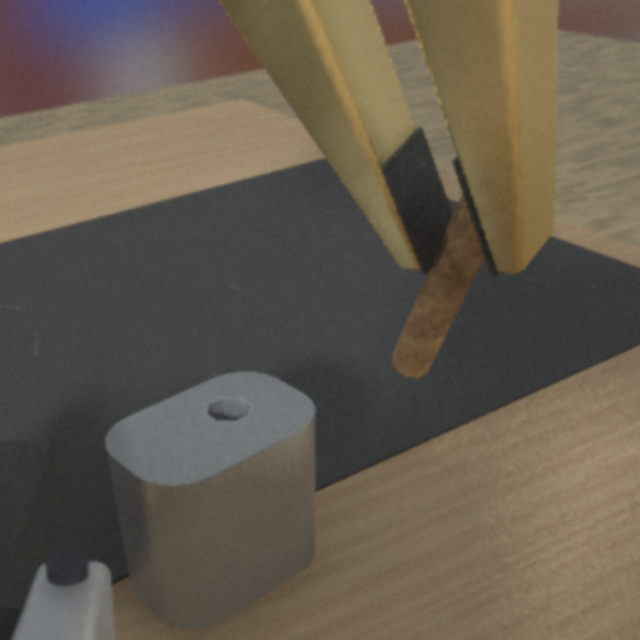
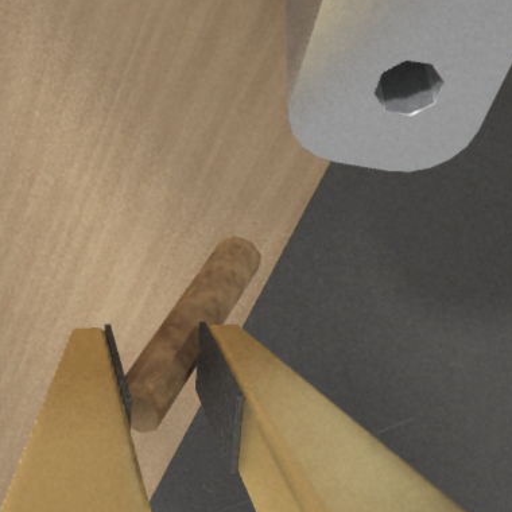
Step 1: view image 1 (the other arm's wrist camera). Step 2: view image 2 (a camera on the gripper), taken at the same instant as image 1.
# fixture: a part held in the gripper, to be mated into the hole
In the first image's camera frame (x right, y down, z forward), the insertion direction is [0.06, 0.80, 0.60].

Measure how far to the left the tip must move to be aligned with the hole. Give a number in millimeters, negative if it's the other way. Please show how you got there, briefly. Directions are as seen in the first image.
Tip at (409, 364), hole at (228, 408)
Gap along the axis ≈ 2.8 mm
Pushed straight in, it lands at (408, 376)
Its miss has a component of 180.0 px to the right
Scale that way ≈ 5.15 px/mm
Offset = 180.0 / 5.15 = 35.0 mm
=> 35.0
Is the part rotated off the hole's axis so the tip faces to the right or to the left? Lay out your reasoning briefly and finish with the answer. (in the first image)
Tip at (409, 364)
30 mm back along its center line: (467, 238)
If it were straight, that would be at (420, 214)
The difference has a component of 42.6 px to the right
At about 5.93 px/mm, that's 42.6 / 5.93 = 7.2 mm
Its tail end leans asin(7.2 / 30) = 14° that way, so its tip points to the left
=> Left
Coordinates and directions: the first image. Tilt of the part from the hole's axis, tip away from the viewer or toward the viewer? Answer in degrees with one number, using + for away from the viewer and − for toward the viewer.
14
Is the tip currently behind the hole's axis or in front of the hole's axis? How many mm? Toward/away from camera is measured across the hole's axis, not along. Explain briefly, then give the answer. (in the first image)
The first image: tip at (409, 364), hole at (228, 408)
The second image: tip at (239, 254), hole at (408, 88)
Let g be the gap along the axis, d the offset away from the first image's camera, and s the offset to the right in the first image
s ≈ 35.0 mm
In the first image it looks 6.1 mm out along the axis: 0.84 g + 0.53 d - 0.07 s = 6.1
In the second image it looks 19.9 mm out along the axis: 0.52 g + 0.81 d + 0.26 s = 19.9
Solving: g = 3.0 mm, d = 11.4 mm
=> Behind, 11.4 mm
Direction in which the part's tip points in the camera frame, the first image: [-0.16, 0.61, 0.78]
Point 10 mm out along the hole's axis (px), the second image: (417, 127)
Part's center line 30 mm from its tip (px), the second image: (162, 369)
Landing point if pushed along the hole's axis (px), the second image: (239, 244)
